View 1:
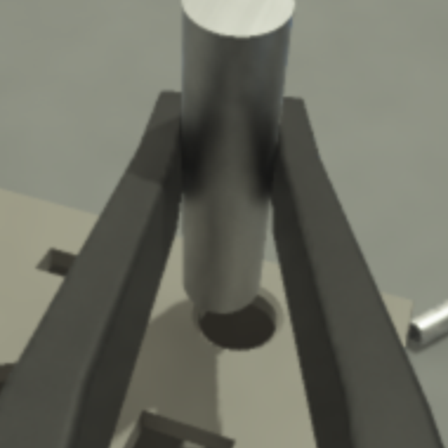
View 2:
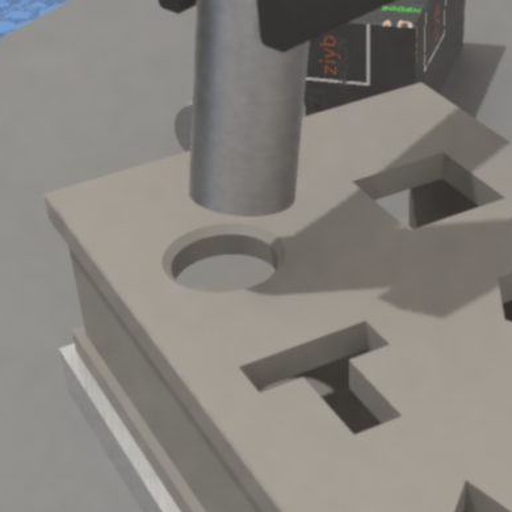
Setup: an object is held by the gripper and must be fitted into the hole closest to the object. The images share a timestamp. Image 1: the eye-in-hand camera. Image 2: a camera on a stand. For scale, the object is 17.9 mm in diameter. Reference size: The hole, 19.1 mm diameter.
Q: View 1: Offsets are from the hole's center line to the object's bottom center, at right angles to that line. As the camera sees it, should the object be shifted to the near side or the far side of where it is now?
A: the far side
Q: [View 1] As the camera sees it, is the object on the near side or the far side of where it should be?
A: the near side
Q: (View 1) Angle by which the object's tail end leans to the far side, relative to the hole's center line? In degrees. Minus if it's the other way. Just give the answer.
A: -11.1
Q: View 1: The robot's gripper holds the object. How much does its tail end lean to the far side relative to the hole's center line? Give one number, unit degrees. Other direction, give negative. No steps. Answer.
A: -11.1
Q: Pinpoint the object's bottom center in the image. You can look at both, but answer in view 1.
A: [221, 278]
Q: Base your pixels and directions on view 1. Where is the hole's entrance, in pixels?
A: [238, 314]
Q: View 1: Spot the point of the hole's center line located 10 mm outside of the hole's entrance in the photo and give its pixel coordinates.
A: [240, 285]
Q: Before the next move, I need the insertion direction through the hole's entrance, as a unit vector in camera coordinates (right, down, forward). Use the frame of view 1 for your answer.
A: [-0.05, 0.83, 0.56]
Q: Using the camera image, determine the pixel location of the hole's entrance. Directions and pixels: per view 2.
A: [223, 256]
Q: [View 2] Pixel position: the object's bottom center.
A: [241, 194]
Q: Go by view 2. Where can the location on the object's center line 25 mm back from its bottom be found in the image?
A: [251, 45]
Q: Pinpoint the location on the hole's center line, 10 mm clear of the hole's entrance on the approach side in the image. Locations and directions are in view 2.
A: [218, 207]
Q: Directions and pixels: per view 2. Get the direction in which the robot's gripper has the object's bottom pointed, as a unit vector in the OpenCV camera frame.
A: [-0.07, 0.85, 0.52]
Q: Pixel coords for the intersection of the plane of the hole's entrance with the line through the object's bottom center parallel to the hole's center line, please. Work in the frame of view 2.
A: [247, 261]
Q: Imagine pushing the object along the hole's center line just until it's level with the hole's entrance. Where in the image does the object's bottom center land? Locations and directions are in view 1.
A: [219, 319]
